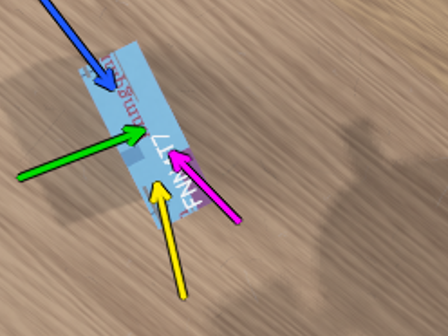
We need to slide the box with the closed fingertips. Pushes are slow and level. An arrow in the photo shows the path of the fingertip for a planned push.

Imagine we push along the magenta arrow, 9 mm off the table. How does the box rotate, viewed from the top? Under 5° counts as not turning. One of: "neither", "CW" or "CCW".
neither
